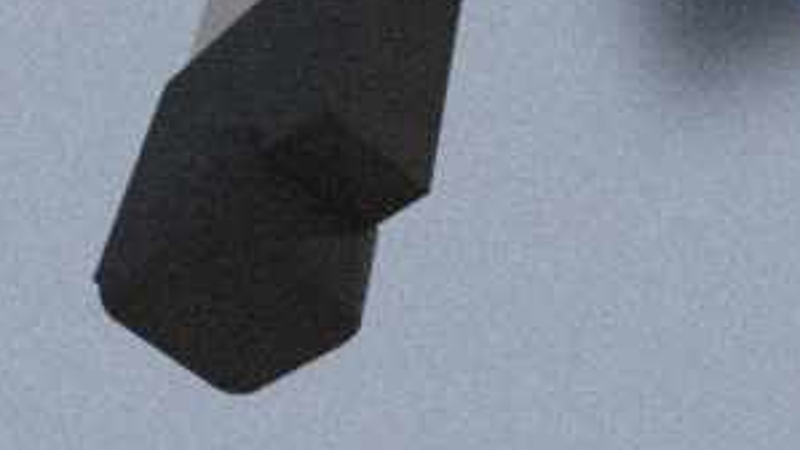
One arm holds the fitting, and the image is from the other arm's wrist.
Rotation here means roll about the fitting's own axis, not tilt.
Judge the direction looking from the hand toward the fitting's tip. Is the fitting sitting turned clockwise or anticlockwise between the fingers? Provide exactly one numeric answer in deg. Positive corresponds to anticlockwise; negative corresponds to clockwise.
17
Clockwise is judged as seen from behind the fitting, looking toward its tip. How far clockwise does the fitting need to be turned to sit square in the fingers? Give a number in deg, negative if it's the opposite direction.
17
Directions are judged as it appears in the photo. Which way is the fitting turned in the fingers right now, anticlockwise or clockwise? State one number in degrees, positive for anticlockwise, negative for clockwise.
-17
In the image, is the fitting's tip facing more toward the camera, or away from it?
Toward
